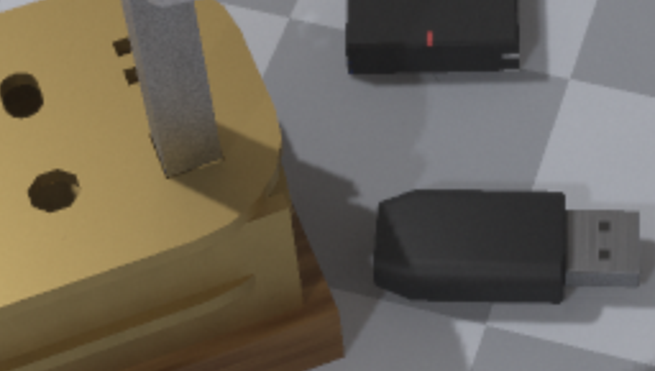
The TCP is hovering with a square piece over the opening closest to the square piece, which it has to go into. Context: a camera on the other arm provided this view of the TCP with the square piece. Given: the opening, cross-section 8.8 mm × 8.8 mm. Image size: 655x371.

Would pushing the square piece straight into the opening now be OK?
Yes. It's lined up and straight, so push it straight in.
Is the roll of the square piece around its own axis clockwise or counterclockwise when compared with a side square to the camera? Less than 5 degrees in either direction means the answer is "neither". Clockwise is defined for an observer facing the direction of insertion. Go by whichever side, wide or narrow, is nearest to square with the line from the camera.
counterclockwise
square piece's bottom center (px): [186, 146]
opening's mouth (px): [186, 146]
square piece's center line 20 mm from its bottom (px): [169, 60]
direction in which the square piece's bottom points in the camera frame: [0.00, 0.65, 0.76]
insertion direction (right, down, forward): [0.00, 0.65, 0.76]
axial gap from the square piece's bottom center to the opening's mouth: 0.2 mm
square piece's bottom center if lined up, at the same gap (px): [186, 146]
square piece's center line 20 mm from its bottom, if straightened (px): [168, 60]
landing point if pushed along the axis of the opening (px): [186, 147]
